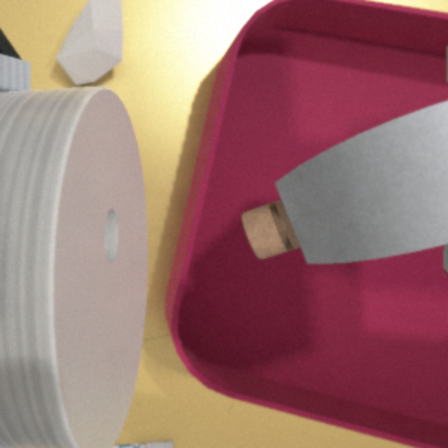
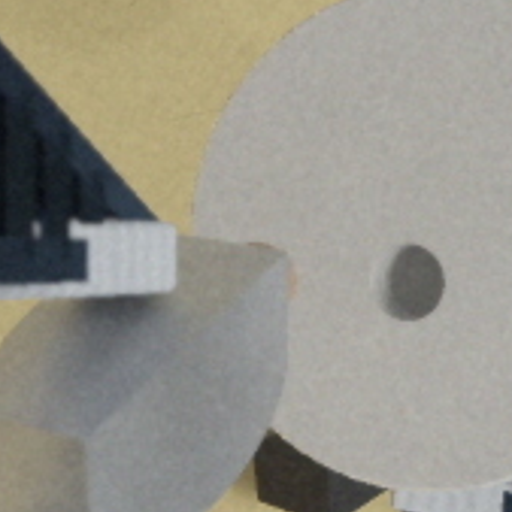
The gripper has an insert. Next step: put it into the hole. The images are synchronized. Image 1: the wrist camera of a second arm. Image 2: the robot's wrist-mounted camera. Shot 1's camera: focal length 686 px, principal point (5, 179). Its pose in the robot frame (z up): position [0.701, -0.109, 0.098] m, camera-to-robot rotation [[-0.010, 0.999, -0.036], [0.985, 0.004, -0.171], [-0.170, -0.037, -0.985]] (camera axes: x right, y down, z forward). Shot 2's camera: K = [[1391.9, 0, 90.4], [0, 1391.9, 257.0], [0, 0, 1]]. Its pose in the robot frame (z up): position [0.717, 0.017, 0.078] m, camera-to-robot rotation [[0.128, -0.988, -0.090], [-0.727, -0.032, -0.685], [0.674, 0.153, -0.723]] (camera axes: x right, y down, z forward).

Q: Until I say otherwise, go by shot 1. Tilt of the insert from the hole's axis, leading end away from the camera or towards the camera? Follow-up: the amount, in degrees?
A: 6 deg away
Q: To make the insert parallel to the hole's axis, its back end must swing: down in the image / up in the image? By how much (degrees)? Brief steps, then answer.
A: Leading end at (251, 236)
20 mm back along its center line: (392, 190)
If it were straight, that would be at (402, 240)
The difference has a component of 49.6 px up in the image
At about 7.18 px/mm, that's 49.6 / 7.18 = 6.9 mm
Its back end leans asin(6.9 / 20) = 20° that way, so its leading end points down in the image
=> 20 deg down
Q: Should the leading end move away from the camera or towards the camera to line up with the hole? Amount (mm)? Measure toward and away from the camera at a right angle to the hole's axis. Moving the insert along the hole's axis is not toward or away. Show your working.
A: Shot 1: leading end at (251, 236), hole at (111, 235)
Shot 2: leading end at (263, 275), hole at (406, 282)
Let g be the gap along the axis, d the offset away from shot 1's camera, and s the offset downward in shot 1
s ≈ -0.5 mm
In shot 1 it looks 20.9 mm out along the axis: 0.97 g + 0.25 d = 20.9
In shot 2 it looks 13.9 mm out along the axis: 0.36 g + 0.9 d - 0.24 s = 13.9
Solving: g = 19.6 mm, d = 7.5 mm
=> 7.5 mm towards
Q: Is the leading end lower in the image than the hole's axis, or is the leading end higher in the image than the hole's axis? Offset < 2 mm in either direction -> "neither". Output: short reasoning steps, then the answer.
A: Leading end at (251, 236), hole at (111, 235)
Gap along the axis ≈ 19.7 mm
Pushed straight in, it lands at (122, 232)
Its miss has a component of 3.5 px up in the image
Scale that way ≈ 6.36 px/mm
Offset = 3.5 / 6.36 = 0.6 mm
=> neither
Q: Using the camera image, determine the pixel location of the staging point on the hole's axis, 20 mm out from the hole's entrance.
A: (250, 239)
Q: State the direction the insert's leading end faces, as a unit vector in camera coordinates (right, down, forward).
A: [-0.83, 0.36, 0.43]
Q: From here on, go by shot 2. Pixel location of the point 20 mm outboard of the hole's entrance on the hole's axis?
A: (331, 286)
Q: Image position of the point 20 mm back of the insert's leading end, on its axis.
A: (172, 360)
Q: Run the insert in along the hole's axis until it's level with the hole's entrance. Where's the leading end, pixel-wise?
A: (342, 273)
